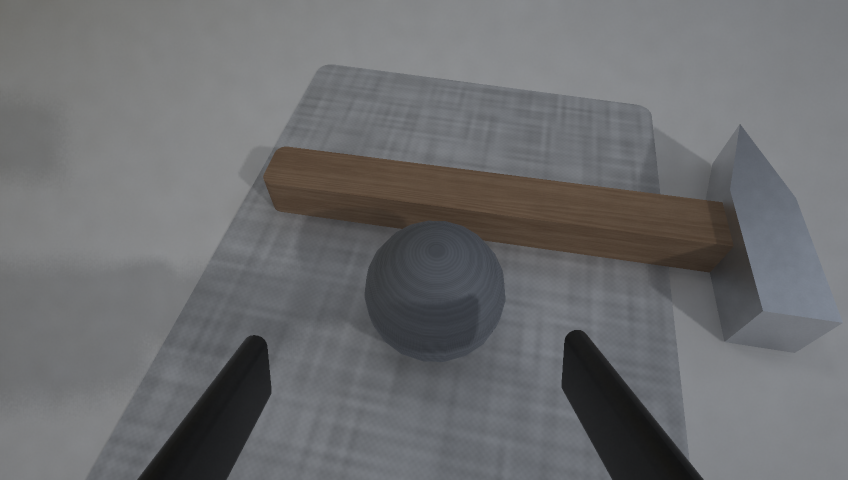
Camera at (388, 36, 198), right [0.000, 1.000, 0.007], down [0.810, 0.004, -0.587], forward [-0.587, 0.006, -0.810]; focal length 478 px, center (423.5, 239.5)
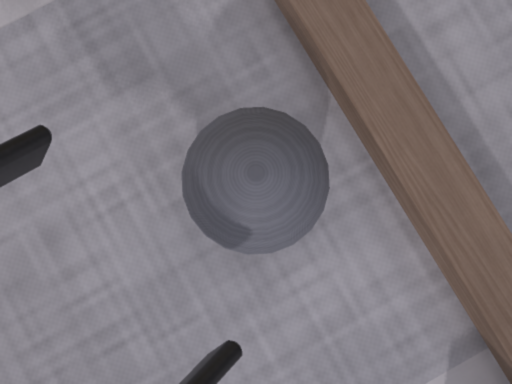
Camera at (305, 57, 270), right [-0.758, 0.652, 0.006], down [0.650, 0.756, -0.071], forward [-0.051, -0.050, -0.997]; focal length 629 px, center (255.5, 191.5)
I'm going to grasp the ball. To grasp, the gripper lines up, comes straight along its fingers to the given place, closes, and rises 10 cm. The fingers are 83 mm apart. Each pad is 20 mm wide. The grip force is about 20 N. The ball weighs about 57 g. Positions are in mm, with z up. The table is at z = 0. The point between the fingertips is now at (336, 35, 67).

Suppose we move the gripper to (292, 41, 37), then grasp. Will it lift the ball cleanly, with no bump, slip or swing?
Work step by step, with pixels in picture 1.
Open fingertips: (328, 285) and (540, 282)
Their height above the table: 37 mm
Way in: clear.
The fingers overlap it by 21 mm from their tips.
Width at the pads: 53 mm
Once gripped, the pads press on it about 20° from head-on.
Weight: about 57 g
Center of mass: (434, 290)
The pads can hold that.
Answer: Yes

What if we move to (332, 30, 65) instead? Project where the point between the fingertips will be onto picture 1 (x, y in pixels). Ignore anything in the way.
(401, 352)

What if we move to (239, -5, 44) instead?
(329, 173)

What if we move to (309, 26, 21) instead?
(394, 342)

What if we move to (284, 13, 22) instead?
(367, 286)

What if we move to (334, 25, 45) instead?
(385, 384)

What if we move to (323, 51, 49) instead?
(466, 346)

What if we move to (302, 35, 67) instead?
(417, 263)
